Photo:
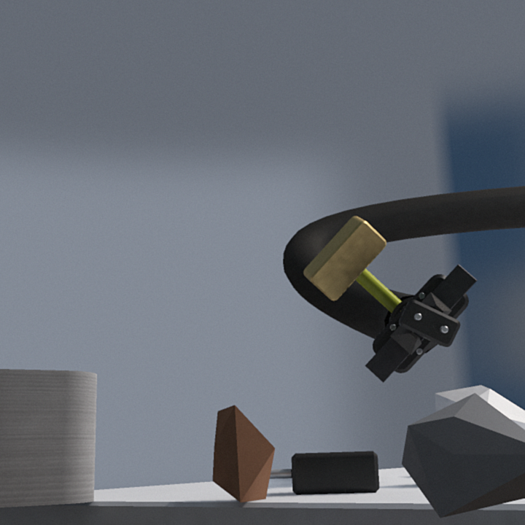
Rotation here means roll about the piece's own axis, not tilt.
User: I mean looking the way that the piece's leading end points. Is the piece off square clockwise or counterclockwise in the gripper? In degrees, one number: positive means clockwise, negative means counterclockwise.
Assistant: 16.5

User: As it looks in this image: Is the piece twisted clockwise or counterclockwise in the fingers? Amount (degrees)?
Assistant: counterclockwise, 16.5°

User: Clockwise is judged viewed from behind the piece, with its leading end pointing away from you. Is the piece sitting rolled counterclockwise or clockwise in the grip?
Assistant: clockwise

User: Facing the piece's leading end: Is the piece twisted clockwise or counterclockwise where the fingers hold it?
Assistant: counterclockwise
